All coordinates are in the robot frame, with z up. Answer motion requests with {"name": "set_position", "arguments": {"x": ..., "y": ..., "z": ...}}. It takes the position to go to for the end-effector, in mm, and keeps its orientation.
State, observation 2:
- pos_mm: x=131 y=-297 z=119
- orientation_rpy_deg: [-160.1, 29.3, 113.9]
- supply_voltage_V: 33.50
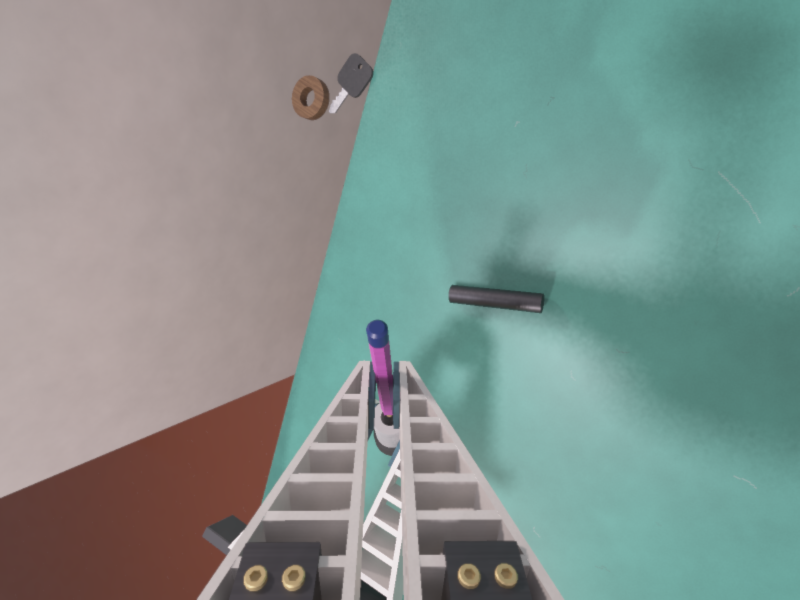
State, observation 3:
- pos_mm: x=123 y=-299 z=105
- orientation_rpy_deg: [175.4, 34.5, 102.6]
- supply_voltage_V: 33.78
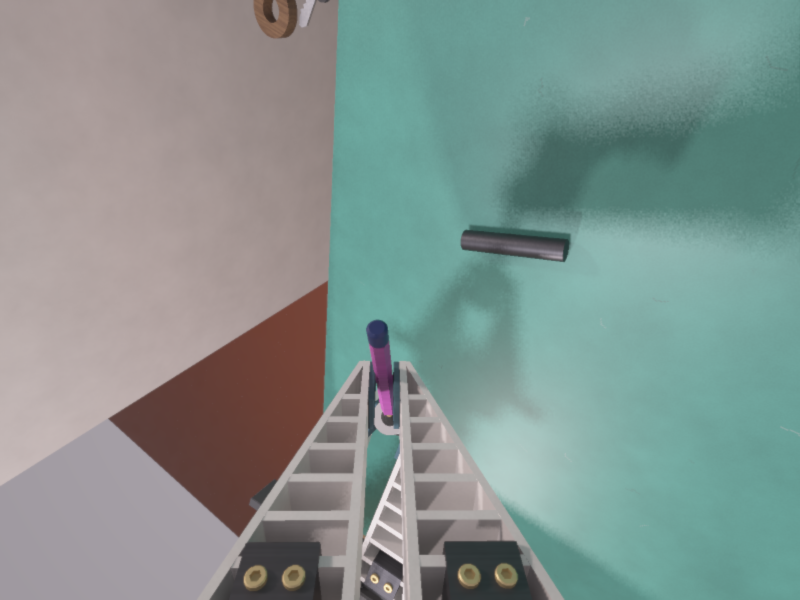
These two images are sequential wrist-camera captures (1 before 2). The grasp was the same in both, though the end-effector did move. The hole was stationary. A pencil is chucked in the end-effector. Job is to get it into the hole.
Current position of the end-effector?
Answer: x=123 y=-299 z=105
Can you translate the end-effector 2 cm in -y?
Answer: {"name": "set_position", "arguments": {"x": 123, "y": -319, "z": 105}}
